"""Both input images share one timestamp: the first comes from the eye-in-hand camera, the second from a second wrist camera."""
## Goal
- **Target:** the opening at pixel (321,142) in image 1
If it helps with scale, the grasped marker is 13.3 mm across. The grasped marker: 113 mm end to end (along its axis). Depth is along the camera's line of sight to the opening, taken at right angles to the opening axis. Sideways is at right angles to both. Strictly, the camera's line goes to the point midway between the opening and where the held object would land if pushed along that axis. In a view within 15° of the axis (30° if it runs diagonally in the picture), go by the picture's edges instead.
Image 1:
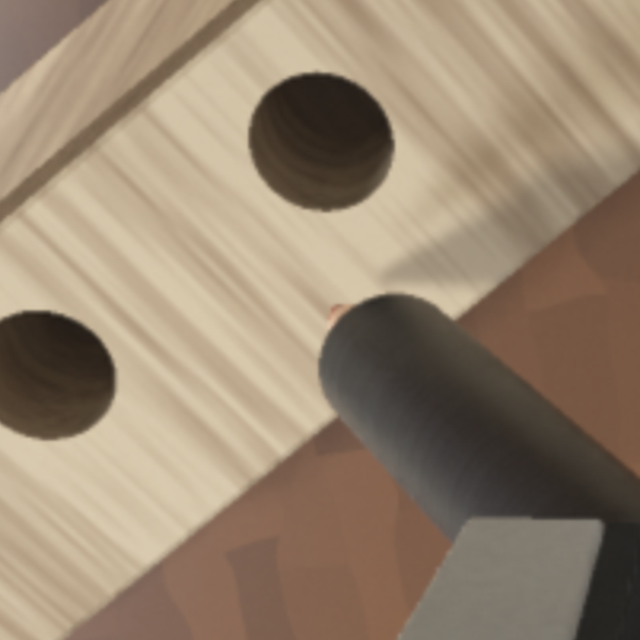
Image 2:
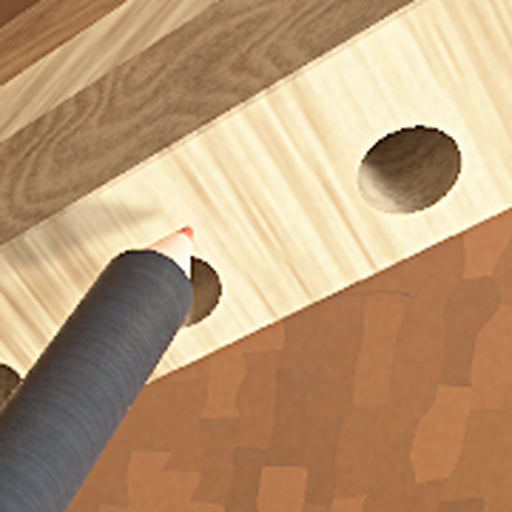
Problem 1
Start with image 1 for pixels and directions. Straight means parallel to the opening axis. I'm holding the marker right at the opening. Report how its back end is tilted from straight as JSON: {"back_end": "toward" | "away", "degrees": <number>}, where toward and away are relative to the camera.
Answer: {"back_end": "toward", "degrees": 7.2}
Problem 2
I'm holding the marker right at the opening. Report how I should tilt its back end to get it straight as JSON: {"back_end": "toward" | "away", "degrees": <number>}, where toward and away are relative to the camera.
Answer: {"back_end": "away", "degrees": 7.2}
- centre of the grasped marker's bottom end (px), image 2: [188, 229]
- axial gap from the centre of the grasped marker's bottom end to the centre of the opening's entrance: 6.8 mm
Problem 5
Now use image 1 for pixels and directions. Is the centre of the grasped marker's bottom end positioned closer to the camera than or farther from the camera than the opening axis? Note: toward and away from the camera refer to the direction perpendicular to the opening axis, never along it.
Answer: farther
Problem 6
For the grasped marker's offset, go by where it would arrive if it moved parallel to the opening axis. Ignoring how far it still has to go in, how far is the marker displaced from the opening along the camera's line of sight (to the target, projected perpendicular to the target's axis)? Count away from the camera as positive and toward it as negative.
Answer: +14.1 mm
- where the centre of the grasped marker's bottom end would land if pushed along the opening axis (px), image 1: [342, 290]
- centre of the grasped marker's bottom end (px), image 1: [337, 311]
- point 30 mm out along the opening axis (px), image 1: [293, 223]
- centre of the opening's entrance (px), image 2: [176, 292]
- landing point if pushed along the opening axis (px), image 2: [187, 206]
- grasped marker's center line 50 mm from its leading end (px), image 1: [515, 484]
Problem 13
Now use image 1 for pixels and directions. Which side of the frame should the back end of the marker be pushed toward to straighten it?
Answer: Left
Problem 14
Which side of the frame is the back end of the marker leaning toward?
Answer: Right
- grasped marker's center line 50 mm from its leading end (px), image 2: [56, 423]
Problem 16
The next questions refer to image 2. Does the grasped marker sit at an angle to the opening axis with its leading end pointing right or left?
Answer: right
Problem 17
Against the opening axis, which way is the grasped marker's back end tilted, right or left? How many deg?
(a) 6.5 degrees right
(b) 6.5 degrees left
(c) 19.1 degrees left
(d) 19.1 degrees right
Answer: c
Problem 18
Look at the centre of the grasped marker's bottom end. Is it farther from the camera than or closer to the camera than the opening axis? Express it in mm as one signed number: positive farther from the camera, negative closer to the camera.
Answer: -15.1
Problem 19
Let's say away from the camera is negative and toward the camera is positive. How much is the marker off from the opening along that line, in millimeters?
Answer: +15.1 mm
